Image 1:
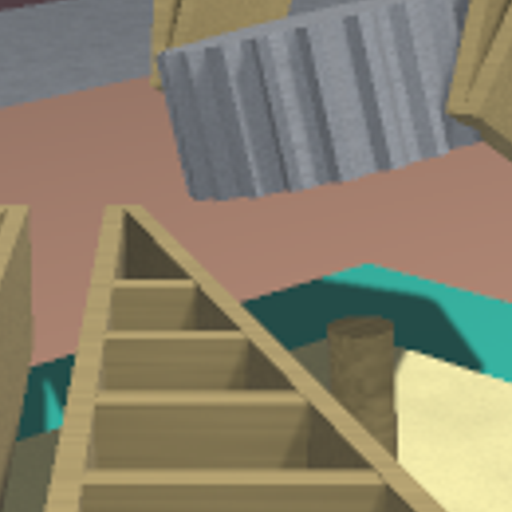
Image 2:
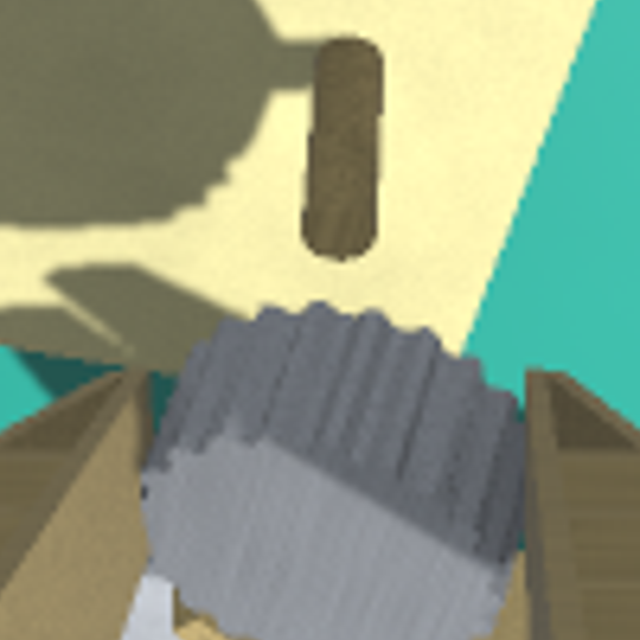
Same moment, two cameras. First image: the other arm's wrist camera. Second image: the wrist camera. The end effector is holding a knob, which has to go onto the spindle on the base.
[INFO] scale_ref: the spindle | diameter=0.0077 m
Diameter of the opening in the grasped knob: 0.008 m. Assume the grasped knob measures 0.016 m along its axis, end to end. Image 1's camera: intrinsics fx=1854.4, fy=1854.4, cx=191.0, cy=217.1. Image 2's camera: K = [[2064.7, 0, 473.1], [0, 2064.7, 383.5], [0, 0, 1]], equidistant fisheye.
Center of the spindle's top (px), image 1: [360, 326]
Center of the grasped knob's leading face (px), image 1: [345, 159]
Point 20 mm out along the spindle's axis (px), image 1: [353, 159]
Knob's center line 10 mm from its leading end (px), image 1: [325, 71]
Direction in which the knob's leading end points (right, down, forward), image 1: [0.23, 0.96, 0.13]
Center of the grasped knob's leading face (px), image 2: [356, 430]
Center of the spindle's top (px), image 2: [338, 234]
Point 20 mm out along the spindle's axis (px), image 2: [329, 383]
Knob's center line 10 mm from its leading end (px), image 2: [330, 511]
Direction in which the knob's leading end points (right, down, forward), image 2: [0.21, -0.74, 0.64]
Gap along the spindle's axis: 21.5 mm
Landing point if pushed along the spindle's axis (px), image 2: [364, 270]
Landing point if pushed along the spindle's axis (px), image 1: [353, 343]
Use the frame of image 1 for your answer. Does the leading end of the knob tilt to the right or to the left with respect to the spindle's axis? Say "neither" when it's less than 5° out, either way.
Right
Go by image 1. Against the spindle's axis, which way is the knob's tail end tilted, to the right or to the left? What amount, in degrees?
10° left
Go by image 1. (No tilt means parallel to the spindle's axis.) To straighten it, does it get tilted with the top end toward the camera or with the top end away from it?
Top toward
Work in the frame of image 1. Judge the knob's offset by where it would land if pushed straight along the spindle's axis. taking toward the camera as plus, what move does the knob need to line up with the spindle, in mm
-5.7 mm
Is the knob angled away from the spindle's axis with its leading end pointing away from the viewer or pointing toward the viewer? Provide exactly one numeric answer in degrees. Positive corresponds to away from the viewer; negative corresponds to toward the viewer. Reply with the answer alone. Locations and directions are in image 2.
-1
